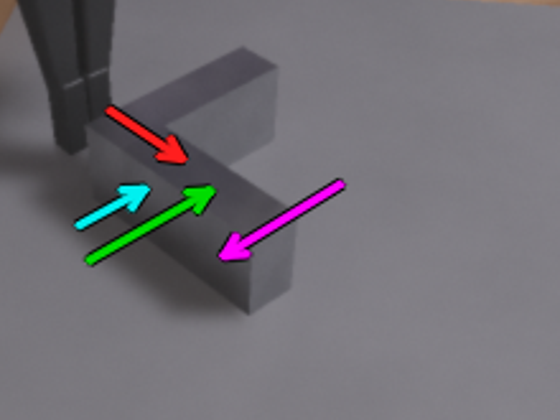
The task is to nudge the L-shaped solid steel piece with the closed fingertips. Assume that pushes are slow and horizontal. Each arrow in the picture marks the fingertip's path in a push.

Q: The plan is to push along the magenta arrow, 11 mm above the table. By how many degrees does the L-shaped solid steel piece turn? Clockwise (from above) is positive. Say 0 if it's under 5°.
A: 25

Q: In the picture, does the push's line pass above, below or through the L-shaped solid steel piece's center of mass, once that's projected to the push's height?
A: Below it

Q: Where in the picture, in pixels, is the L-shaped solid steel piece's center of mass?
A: (194, 170)

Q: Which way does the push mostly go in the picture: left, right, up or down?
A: left

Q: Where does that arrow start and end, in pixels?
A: From (340, 184) to (223, 255)
